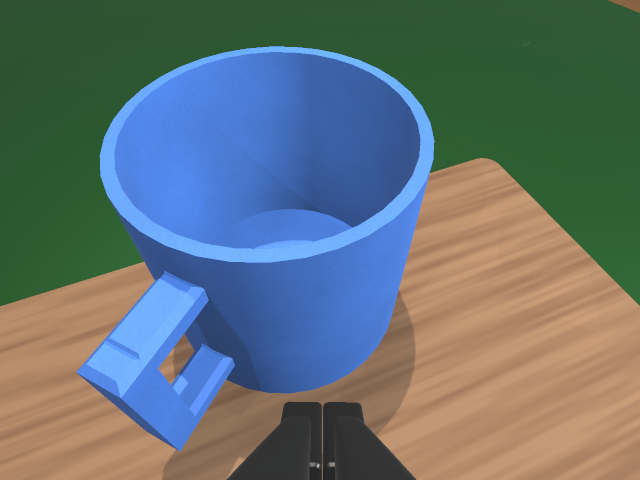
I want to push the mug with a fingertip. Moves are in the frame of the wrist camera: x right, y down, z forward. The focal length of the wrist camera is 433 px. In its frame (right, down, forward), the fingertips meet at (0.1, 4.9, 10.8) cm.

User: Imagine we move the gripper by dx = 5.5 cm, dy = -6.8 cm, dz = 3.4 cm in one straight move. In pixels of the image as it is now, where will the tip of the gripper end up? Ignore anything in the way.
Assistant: (488, 180)

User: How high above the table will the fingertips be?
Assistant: 5.2 cm

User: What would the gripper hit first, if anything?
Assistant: The mug
